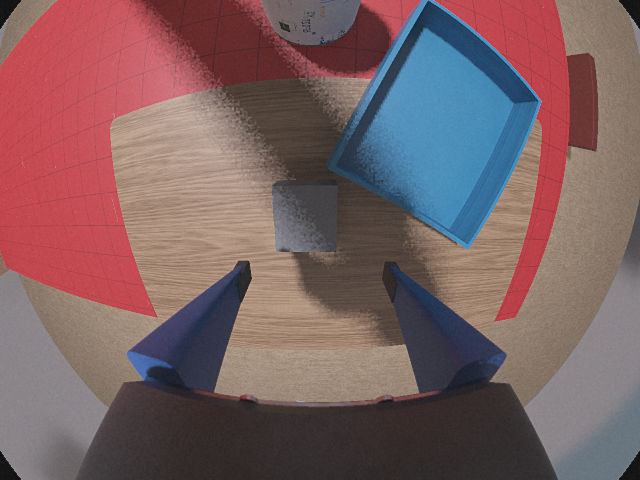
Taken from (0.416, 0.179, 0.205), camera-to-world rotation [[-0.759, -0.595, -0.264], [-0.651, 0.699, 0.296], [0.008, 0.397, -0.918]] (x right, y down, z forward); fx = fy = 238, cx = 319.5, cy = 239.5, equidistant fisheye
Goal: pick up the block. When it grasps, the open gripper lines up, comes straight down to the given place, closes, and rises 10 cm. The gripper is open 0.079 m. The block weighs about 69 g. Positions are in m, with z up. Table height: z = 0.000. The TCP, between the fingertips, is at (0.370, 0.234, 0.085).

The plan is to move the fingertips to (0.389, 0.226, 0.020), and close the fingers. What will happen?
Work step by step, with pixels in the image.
Open fingertips: (258, 211) and (354, 211)
Their height above the table: 0.020 m
Way in: clear.
The fingers overlap it by 0.007 m from their tips.
Width at the pads: 0.049 m
Once gripped, the pads press on it head-on.
Weight: about 69 g
Center of mass: (306, 215), 0.006 m horizontally from the middle of where it's gripped
The pads can hold that.
Answer: It's held firmly, and lifts cleanly.

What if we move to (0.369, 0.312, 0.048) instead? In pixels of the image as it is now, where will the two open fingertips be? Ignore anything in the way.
(218, 306) and (305, 310)

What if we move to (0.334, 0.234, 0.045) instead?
(302, 270) and (400, 269)

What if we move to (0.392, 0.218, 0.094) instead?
(229, 234) and (380, 235)

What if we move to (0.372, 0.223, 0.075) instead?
(262, 248) and (390, 249)
